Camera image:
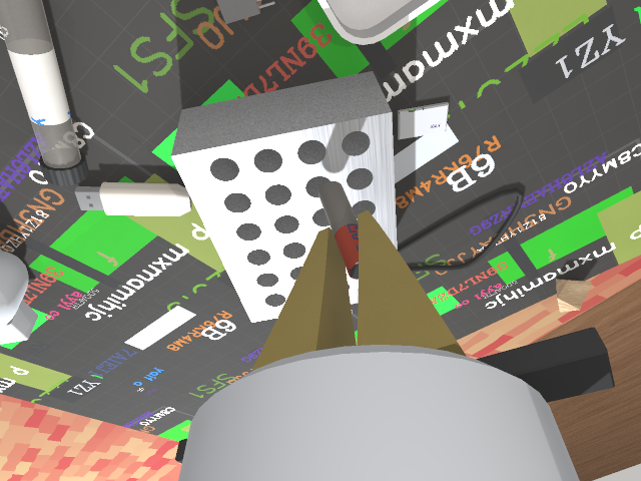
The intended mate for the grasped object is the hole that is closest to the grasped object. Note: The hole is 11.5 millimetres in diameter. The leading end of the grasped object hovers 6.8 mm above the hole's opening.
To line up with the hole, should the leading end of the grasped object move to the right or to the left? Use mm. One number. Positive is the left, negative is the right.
4.5
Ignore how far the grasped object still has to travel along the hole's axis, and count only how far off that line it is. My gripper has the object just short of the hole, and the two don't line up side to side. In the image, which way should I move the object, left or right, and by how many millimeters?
Left, 4.5 mm
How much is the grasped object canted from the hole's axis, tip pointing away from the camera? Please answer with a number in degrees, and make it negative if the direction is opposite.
-3.1
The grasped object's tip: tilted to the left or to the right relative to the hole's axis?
left
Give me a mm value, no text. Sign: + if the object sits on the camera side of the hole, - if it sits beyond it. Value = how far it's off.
2.4
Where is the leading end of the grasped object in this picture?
[330, 190]
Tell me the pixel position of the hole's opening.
[318, 187]
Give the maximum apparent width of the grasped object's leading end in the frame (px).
24 px
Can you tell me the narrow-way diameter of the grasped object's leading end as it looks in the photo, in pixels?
18 px
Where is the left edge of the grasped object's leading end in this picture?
[318, 194]
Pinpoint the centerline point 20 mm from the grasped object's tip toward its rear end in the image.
[343, 223]
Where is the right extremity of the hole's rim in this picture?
[331, 184]
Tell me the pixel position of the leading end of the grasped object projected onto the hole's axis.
[320, 197]
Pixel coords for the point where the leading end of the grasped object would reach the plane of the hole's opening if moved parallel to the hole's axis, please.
[328, 180]
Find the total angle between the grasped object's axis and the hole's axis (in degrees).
7.9°
